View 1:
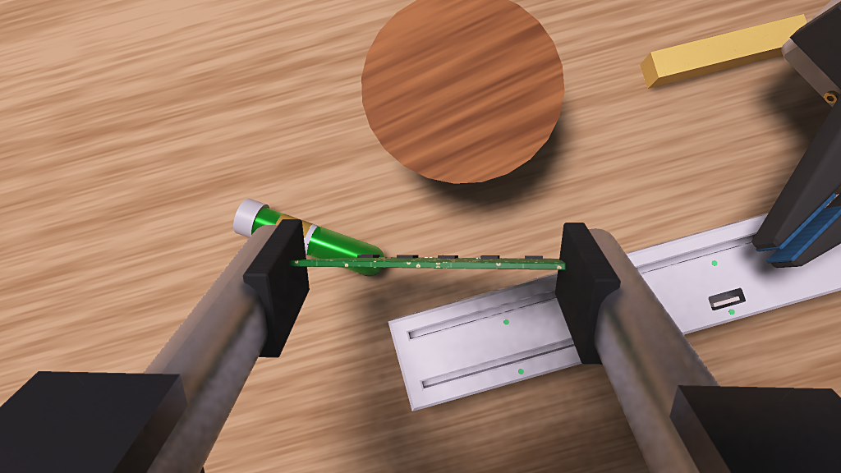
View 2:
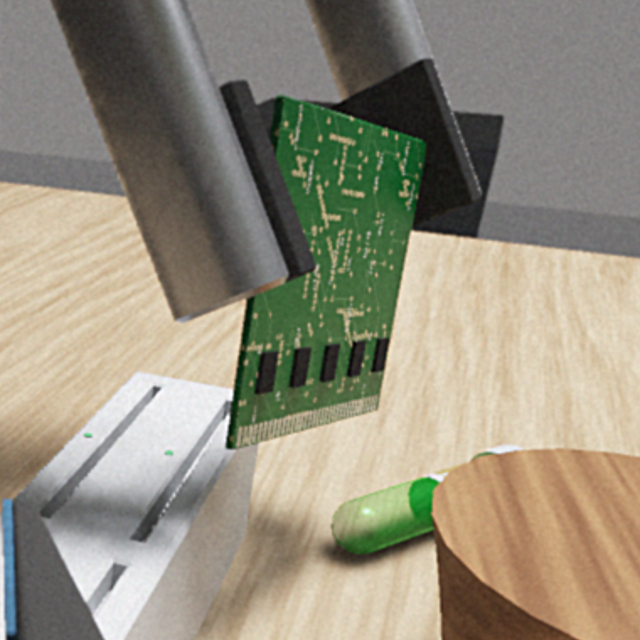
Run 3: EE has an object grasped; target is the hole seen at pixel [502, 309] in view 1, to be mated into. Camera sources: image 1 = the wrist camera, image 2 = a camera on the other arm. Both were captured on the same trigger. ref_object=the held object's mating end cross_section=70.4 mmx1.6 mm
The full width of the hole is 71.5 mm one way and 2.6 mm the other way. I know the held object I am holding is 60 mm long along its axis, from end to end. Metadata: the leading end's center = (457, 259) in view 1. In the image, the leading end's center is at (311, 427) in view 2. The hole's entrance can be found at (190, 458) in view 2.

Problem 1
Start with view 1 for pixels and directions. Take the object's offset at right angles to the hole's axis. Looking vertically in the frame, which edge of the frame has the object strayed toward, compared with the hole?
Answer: The top edge

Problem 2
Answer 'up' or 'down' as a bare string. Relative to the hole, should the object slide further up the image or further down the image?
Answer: down

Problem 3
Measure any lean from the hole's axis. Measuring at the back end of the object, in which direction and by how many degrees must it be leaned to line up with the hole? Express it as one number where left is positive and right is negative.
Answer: -12°

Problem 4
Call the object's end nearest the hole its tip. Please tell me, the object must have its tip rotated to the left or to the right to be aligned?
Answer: To the left.

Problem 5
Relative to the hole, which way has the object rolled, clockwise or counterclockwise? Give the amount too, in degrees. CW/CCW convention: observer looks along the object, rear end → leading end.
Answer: 17 deg clockwise

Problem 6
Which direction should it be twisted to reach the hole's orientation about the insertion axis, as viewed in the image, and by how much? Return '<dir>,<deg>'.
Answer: counterclockwise,17

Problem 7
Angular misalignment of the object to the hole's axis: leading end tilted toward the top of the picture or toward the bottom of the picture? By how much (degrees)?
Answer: 5 deg up

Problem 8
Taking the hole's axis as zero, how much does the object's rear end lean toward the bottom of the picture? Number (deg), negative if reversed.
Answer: 5
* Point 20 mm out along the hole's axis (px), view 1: (510, 310)
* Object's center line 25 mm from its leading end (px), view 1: (444, 261)
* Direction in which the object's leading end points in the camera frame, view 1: [0.23, 0.02, 0.97]
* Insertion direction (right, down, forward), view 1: [0.03, 0.12, 0.99]
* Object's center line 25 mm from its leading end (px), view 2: (331, 306)
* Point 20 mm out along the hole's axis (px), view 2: (201, 369)
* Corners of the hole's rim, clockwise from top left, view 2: (225, 397), (236, 399), (143, 539), (129, 536)
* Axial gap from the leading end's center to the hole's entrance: 7 mm
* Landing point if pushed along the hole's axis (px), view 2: (305, 458)
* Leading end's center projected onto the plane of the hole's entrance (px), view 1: (456, 261)

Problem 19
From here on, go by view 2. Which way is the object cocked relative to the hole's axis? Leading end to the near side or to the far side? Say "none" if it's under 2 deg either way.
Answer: Near side

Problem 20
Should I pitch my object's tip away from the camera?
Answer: Yes.

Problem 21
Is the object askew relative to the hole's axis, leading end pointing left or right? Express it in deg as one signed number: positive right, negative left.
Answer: 0
